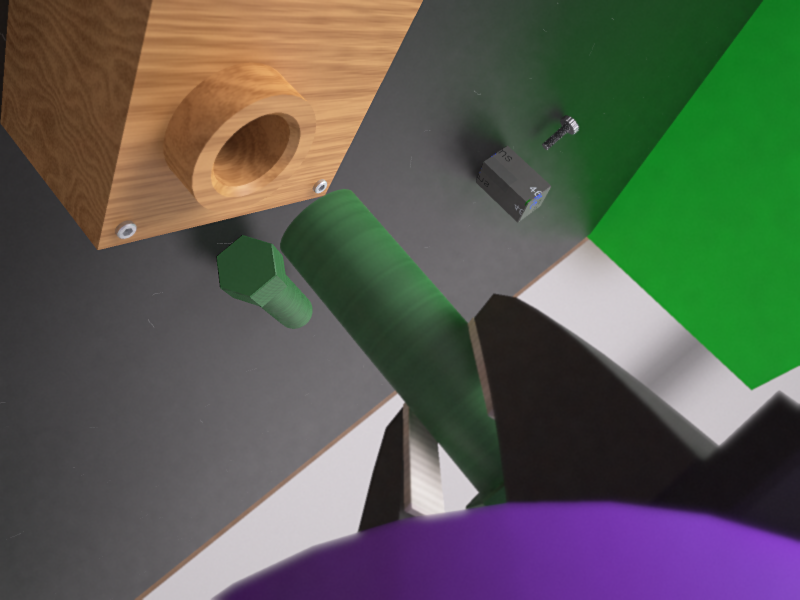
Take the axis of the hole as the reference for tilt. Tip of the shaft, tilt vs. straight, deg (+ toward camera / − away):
2°
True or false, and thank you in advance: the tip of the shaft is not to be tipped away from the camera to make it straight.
False
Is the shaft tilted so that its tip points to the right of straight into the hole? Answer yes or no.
yes
